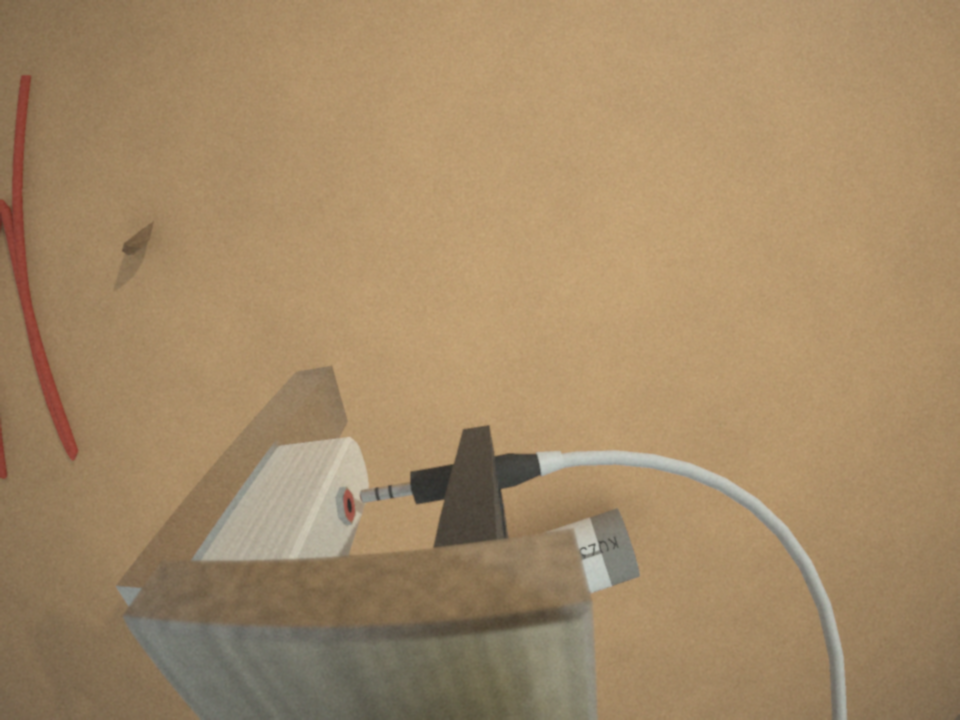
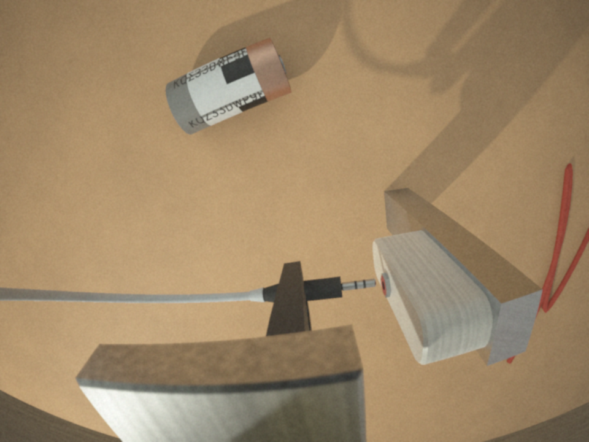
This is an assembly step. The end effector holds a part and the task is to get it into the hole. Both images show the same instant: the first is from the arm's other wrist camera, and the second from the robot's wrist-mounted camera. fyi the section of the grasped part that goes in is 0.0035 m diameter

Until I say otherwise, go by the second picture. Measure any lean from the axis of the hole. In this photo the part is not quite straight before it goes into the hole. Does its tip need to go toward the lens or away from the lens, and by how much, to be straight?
Away from the lens, 4°

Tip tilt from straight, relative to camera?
4° toward the camera.

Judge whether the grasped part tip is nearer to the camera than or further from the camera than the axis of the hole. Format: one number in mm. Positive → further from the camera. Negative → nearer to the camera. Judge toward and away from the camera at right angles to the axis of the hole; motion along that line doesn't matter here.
+3.0

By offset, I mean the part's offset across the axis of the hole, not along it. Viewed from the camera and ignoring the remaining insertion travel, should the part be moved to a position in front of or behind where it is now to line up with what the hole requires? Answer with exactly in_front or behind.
in_front

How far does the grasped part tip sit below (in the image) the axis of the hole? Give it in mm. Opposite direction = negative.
-1.8

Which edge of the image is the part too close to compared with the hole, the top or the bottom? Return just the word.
top

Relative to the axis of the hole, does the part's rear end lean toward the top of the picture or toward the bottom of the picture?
up
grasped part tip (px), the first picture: (360, 496)
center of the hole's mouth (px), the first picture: (349, 505)
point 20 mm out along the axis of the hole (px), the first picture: (426, 497)
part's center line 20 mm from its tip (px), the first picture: (436, 484)
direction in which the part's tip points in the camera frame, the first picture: [-0.98, 0.19, -0.04]
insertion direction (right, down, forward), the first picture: [-0.99, 0.16, 0.05]
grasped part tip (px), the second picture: (375, 282)
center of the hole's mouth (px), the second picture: (383, 285)
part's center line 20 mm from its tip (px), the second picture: (326, 288)
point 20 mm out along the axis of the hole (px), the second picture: (333, 294)
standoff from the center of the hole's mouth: 2.4 mm
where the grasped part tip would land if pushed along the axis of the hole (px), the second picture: (381, 281)
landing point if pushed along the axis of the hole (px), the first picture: (352, 497)
